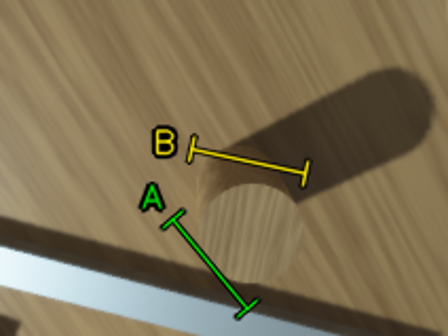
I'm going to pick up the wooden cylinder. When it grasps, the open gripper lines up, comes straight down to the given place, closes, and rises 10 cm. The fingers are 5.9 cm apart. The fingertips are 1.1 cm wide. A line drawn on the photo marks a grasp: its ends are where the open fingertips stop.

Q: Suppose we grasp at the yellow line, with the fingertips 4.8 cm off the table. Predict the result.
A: A finger catches its edge, and pushes it aside.
